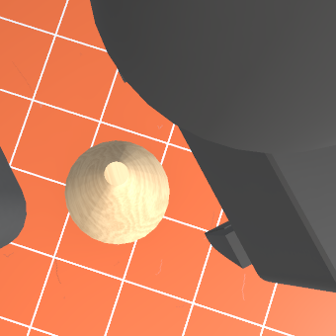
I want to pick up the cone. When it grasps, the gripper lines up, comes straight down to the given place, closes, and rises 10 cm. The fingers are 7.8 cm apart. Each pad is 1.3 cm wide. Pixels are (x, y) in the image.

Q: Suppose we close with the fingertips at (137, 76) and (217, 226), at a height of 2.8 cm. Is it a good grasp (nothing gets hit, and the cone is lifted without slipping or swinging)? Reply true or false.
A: false
